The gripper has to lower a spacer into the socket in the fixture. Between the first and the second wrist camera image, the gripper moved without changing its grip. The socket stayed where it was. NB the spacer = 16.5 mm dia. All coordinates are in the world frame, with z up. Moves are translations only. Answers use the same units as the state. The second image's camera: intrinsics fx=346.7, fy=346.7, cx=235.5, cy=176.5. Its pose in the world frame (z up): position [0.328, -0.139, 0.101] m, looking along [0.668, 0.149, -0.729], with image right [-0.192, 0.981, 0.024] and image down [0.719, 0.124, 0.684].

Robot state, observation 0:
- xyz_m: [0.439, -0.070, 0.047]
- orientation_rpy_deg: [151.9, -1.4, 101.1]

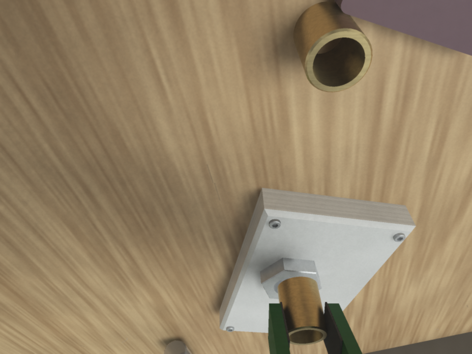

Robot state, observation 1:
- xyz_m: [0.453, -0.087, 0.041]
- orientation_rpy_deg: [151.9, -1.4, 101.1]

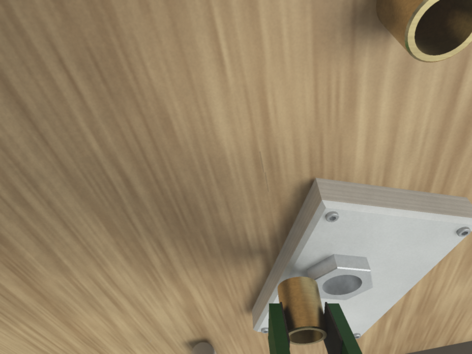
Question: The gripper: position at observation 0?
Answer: [0.439, -0.070, 0.047]
